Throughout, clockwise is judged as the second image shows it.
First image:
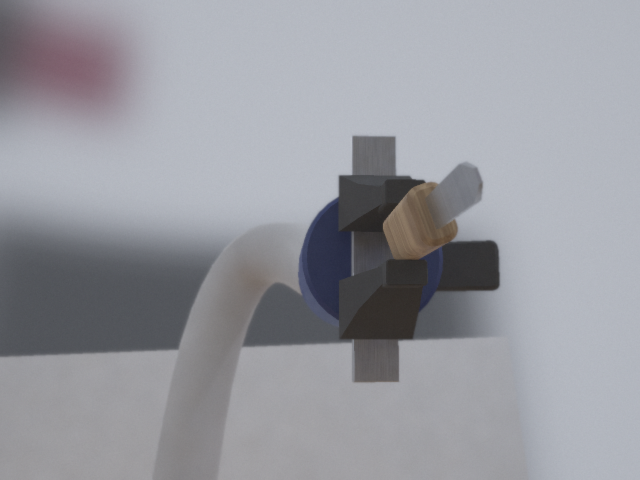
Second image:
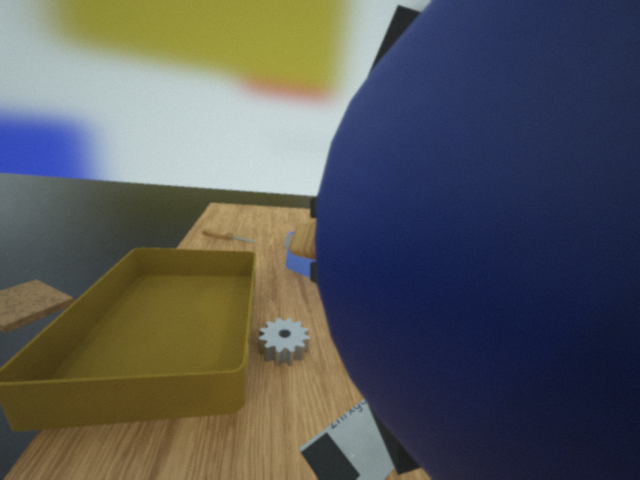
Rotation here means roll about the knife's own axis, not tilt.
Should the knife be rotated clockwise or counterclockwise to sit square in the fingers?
counterclockwise
